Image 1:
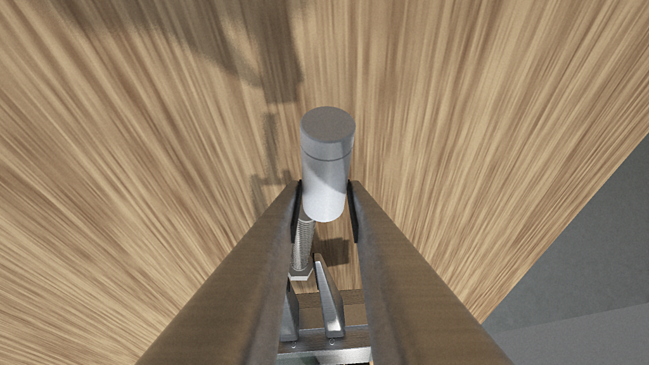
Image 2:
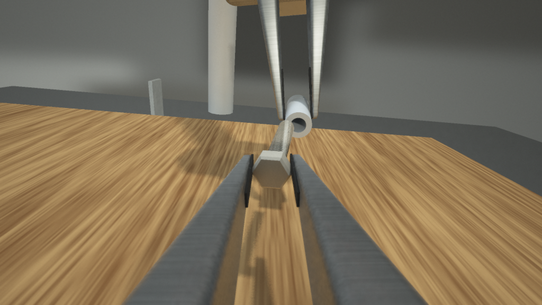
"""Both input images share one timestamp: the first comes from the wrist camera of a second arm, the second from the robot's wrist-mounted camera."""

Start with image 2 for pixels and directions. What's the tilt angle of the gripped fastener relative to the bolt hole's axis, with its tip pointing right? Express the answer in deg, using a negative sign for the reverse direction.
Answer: 5

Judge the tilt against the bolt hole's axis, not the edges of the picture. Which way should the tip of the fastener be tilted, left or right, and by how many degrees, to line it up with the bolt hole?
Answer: Left, 5 degrees

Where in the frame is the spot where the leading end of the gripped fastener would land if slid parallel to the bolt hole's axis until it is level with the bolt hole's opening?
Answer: [286, 124]

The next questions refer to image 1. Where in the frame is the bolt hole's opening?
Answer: [323, 204]

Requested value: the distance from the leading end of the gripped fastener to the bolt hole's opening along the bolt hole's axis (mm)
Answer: 6.2

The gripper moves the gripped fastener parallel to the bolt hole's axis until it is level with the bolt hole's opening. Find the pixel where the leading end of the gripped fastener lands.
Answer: [306, 205]

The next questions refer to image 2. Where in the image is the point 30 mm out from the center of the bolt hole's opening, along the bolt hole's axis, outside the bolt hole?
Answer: [298, 141]

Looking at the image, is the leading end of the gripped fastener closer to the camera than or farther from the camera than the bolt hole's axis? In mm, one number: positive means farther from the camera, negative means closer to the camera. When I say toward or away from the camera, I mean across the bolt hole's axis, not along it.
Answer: -0.5

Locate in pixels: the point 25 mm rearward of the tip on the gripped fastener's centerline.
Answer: [281, 140]

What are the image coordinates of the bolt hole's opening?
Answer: [298, 125]

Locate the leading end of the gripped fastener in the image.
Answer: [286, 127]

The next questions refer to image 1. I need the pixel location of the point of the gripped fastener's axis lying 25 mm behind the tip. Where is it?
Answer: [302, 236]

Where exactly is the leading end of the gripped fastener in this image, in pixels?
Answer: [306, 212]

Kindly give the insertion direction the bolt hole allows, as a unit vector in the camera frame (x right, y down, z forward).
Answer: [0.03, -0.63, -0.78]

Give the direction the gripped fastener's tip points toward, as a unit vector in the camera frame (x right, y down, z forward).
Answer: [0.12, -0.64, -0.76]

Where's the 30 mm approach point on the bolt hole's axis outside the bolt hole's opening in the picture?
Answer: [321, 233]
